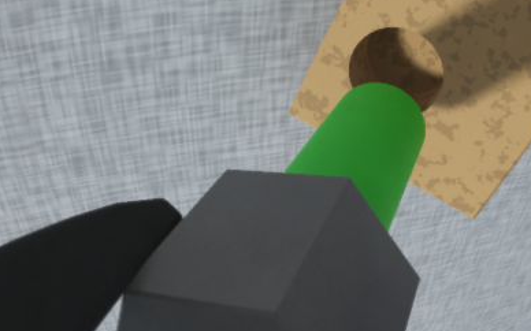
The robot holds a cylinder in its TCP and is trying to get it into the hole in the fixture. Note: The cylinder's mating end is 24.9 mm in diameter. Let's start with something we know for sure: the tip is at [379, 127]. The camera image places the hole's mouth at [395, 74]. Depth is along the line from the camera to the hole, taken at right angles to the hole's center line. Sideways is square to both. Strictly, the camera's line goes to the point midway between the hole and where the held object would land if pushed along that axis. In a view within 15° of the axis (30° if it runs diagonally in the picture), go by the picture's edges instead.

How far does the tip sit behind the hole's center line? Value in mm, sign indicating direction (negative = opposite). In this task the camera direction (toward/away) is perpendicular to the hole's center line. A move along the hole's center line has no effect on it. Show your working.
Tip at [379, 127], hole at [395, 74]
Gap along the axis ≈ 24.2 mm
Pushed straight in, it lands at [398, 94]
Its miss has a component of 15.8 px away from the viewer
Scale that way ≈ 3.09 px/mm
Offset = 15.8 / 3.09 = 5.1 mm
=> 5.1
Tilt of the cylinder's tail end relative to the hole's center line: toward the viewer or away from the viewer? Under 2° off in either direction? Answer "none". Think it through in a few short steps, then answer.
If it were straight, the cylinder would be seen about 28° from end-on
It's seen about 28° from end-on
Its tail end leans 28 - 28 = 0°
=> none
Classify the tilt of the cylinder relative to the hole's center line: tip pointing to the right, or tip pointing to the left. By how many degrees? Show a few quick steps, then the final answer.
Tip at [379, 127]
50 mm back along its center line: [318, 233]
If it were straight, that would be at [318, 233]
The difference has a component of 0.0 px to the right
At about 5.19 px/mm, that's 0.0 / 5.19 = 0.0 mm
Its tail end leans asin(0.0 / 50) = 0° that way
=> 0°
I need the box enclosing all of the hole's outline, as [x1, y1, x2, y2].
[348, 27, 443, 118]
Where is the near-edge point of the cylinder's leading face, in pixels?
[402, 90]
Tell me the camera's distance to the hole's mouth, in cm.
17.8 cm
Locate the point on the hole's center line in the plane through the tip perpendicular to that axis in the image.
[375, 104]
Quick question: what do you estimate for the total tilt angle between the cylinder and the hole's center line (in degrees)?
0
